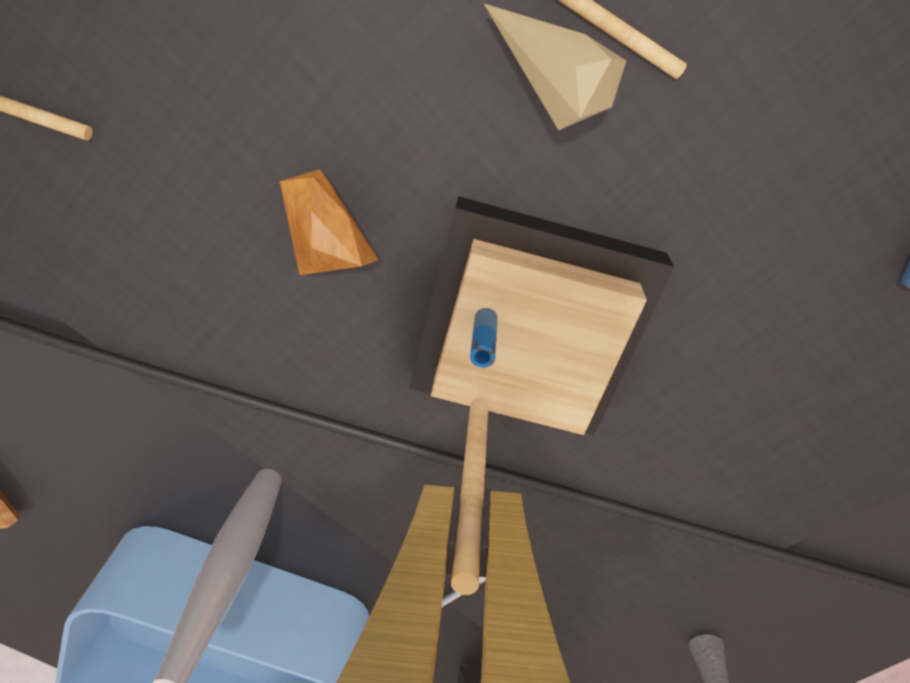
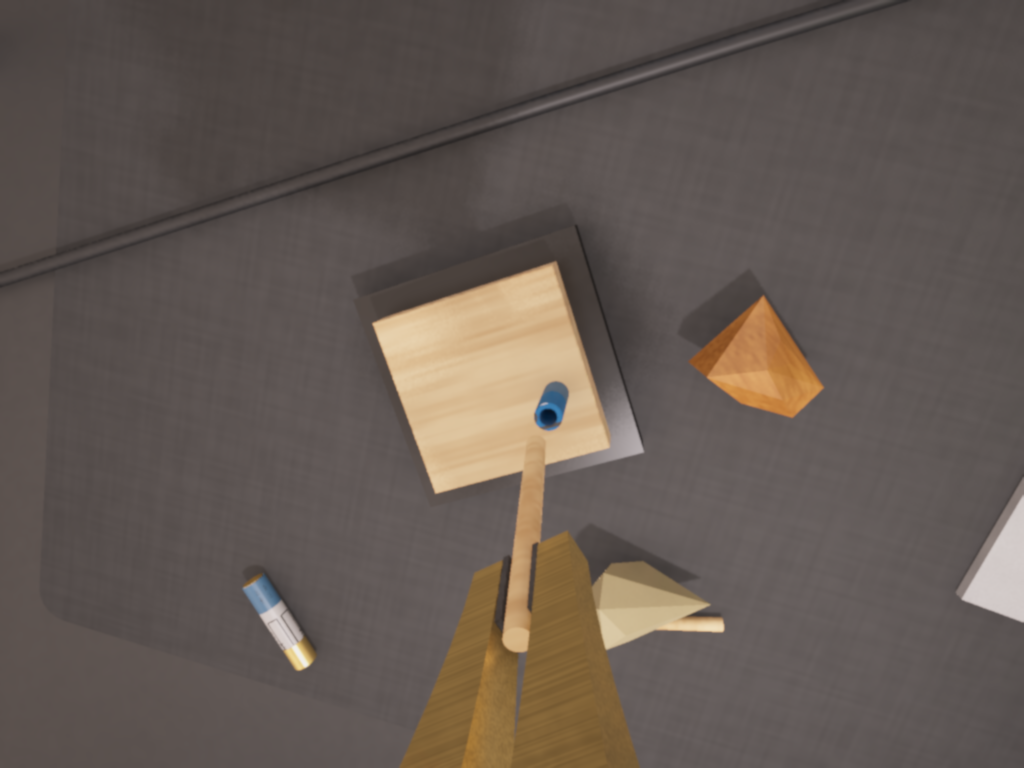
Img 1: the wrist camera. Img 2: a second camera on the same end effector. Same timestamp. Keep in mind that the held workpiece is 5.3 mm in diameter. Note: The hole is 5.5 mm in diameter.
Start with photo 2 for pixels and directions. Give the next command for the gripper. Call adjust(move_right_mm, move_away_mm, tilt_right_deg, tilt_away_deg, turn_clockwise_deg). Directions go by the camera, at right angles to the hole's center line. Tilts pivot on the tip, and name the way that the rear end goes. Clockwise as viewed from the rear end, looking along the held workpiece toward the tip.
adjust(0.6, 0.2, -6, -6, 0)
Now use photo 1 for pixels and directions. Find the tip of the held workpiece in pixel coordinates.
(479, 405)
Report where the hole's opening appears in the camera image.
(482, 357)
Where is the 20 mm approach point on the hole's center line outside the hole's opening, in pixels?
(479, 392)
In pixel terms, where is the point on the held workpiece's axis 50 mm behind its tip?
(470, 509)
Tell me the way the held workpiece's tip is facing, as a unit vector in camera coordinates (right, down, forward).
[0.07, -0.37, 0.92]
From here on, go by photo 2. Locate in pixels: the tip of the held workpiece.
(536, 444)
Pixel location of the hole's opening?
(548, 417)
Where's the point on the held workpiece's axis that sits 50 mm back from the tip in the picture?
(525, 557)
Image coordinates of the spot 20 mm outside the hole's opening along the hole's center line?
(540, 438)
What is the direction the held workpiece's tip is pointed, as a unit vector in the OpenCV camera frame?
[0.07, -0.37, 0.92]
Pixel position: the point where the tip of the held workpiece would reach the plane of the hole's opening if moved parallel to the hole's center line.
(546, 416)
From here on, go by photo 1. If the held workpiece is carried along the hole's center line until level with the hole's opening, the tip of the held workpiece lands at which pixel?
(483, 359)
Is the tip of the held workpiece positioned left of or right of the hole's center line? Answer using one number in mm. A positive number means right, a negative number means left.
0.3
